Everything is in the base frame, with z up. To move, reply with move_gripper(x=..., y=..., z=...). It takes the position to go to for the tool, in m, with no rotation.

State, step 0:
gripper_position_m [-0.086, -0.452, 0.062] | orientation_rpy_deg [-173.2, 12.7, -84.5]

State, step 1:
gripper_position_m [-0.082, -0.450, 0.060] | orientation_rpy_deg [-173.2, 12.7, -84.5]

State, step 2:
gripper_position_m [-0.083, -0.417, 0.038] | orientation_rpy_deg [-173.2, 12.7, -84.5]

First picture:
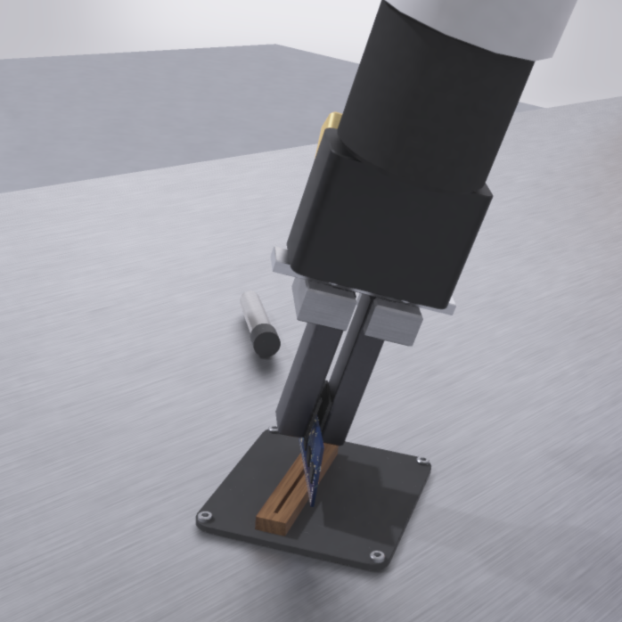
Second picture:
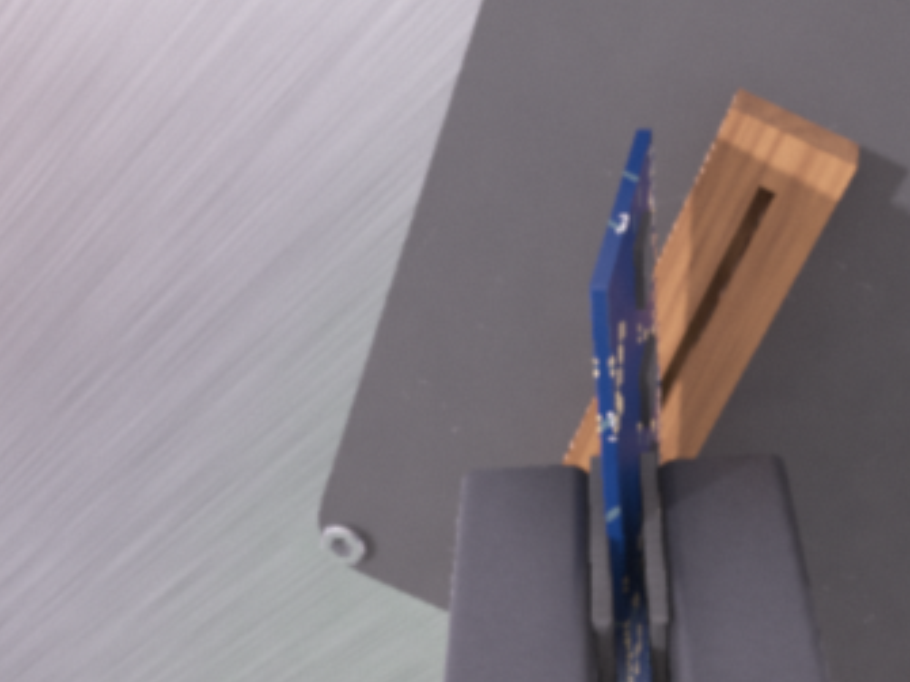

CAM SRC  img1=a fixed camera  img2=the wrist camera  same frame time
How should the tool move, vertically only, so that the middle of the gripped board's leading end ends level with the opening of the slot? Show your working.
Now at [-0.083, -0.417, 0.038]
Move by [0.000, 0.000, -0.004]
x: -0.083 + 0.000 = -0.083
y: -0.417 + 0.000 = -0.417
z: 0.038 - 0.004 = 0.034
Answer: move_gripper(x=-0.083, y=-0.417, z=0.034)
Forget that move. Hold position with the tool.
move_gripper(x=-0.083, y=-0.417, z=0.038)
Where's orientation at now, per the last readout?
[-173.2, 12.7, -84.5]
